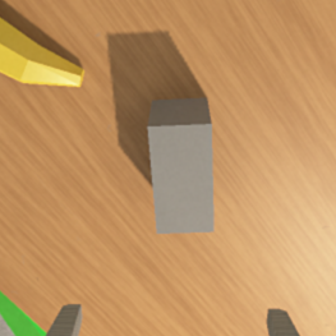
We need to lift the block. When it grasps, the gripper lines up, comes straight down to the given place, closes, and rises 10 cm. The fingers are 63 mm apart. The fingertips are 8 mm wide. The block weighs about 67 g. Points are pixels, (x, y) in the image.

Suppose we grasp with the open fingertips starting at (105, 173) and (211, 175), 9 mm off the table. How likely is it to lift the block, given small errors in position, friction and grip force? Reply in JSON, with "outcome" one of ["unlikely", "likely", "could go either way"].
{"outcome": "could go either way"}
